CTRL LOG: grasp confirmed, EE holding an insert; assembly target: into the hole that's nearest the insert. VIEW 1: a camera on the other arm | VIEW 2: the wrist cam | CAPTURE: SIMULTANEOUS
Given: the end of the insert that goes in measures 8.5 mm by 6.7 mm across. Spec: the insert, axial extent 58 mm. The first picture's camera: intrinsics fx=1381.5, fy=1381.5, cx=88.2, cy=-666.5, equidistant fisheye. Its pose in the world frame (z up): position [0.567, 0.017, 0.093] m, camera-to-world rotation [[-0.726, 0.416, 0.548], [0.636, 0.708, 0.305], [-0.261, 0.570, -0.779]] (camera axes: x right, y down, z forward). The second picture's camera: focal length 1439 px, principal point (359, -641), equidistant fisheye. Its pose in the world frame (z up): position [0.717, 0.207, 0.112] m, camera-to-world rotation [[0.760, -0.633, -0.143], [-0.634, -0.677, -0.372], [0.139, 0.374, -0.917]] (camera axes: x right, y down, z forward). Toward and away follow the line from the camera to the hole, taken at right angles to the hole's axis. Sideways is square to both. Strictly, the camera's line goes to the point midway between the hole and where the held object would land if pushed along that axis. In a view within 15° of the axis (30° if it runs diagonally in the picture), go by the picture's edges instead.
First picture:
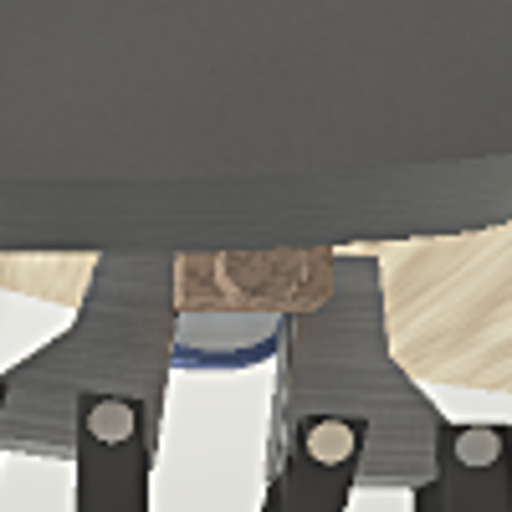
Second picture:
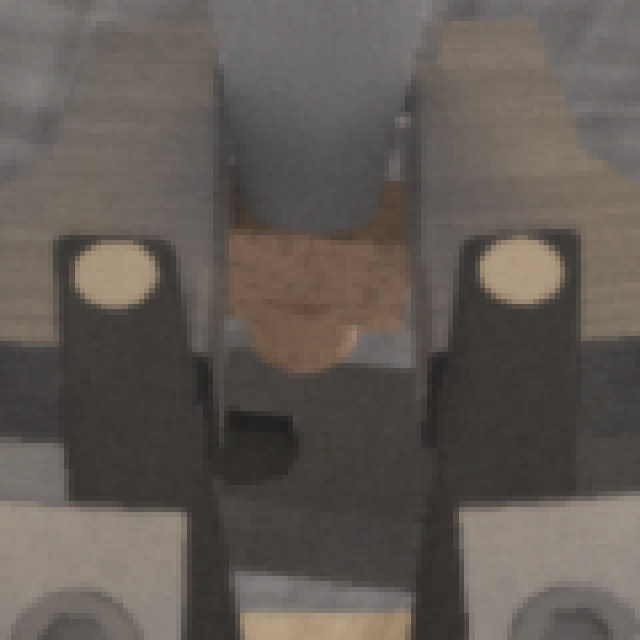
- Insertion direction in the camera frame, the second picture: [-0.01, 0.90, 0.44]
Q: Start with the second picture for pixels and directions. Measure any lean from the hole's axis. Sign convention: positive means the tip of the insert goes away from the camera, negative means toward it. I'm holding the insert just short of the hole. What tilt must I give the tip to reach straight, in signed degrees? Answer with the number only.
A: 9
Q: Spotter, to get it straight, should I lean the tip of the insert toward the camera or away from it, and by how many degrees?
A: Away from the camera, 9°
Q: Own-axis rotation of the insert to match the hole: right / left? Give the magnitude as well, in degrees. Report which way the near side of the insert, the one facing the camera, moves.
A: Left, 3°
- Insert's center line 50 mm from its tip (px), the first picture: (214, 325)
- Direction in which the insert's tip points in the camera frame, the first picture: [0.02, -0.75, -0.66]
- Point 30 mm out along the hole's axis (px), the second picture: (229, 306)
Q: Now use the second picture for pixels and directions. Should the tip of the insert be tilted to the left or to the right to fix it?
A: The tip should be tilted to the right.
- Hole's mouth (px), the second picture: (246, 437)
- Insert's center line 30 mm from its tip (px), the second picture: (314, 83)
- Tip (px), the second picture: (302, 332)
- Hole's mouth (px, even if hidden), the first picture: (366, 152)
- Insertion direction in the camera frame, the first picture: [0.00, -0.85, -0.53]
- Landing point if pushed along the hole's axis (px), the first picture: (298, 153)
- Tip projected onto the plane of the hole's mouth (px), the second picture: (306, 442)
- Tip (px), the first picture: (264, 258)
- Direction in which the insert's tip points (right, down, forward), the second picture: [-0.05, 0.95, 0.29]
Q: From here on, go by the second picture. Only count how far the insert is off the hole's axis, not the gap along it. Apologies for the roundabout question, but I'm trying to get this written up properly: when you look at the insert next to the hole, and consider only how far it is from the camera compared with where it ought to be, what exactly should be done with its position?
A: Move it farther from the camera
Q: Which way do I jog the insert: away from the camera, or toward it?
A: away
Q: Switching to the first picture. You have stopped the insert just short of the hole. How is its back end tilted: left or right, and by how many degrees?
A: Left, 4°
